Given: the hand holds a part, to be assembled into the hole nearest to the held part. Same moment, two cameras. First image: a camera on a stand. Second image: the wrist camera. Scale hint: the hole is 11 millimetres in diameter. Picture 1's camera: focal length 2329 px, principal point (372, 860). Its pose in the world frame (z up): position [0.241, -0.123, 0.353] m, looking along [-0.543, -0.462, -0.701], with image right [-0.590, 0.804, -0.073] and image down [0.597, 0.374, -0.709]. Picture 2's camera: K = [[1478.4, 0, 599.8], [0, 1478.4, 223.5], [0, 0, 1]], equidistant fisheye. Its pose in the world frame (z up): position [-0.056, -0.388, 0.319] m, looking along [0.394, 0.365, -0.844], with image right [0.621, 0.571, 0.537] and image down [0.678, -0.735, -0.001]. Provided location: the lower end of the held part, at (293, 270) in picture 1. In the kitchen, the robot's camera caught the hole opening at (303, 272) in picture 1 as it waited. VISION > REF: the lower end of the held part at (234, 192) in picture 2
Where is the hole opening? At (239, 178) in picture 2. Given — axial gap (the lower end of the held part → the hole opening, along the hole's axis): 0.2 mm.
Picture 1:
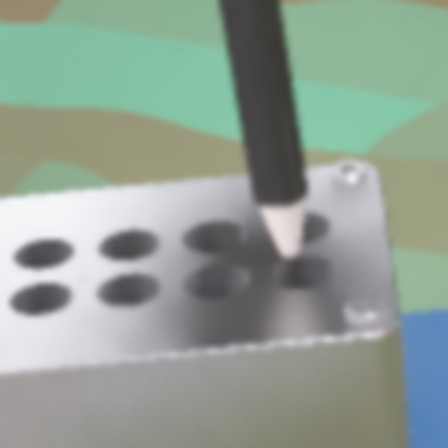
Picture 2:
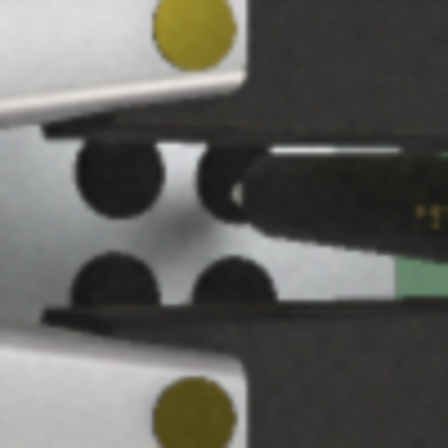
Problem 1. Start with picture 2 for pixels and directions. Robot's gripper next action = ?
Tilt the part's rear end 2.9° up in the image, pivoting on its leading end. Shift the part 2 mm up in the image and 1 mm farther from the camera. Then push it straight in.
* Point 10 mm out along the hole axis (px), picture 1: (297, 217)
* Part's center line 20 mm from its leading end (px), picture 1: (275, 162)
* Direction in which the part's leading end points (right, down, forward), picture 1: [0.12, 0.68, 0.72]
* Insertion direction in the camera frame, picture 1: [0.07, 0.71, 0.70]
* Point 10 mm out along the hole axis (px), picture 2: (267, 176)
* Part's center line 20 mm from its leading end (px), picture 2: (299, 197)
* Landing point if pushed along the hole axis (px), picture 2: (234, 192)
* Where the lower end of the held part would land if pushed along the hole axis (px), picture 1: (293, 271)
